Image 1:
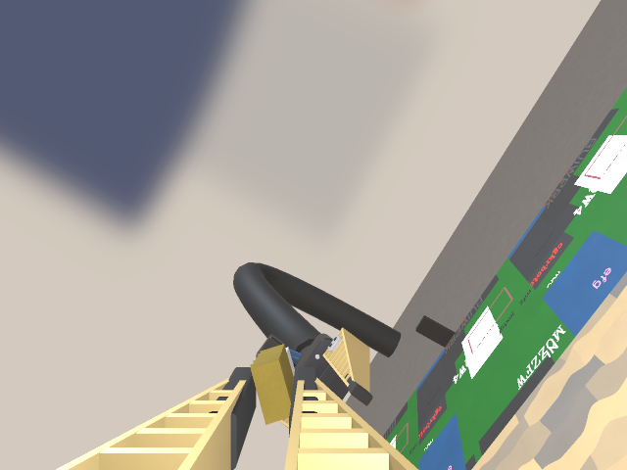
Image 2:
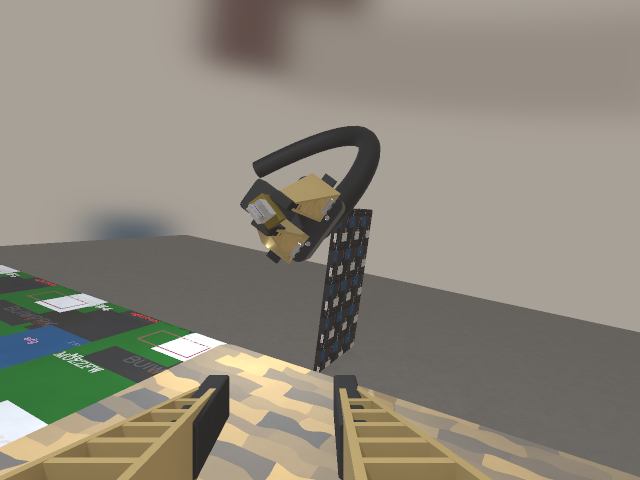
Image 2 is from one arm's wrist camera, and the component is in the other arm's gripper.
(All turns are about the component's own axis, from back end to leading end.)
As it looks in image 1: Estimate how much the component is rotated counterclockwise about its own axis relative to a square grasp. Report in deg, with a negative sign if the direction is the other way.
16.7
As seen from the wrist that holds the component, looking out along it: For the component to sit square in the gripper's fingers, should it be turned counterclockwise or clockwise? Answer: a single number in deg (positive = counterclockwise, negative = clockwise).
-16.7
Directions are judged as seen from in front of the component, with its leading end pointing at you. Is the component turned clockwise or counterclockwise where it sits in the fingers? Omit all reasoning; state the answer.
clockwise
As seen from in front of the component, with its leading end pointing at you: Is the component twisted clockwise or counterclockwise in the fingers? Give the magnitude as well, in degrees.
clockwise, 16.7 degrees
